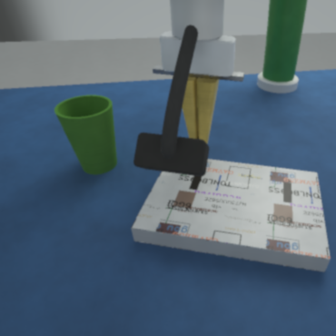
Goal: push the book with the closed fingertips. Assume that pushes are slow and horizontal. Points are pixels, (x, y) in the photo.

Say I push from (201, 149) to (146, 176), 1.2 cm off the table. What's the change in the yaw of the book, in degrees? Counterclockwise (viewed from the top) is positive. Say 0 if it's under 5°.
20

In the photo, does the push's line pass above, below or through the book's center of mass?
Above it

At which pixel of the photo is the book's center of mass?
(234, 203)

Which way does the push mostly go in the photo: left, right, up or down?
left
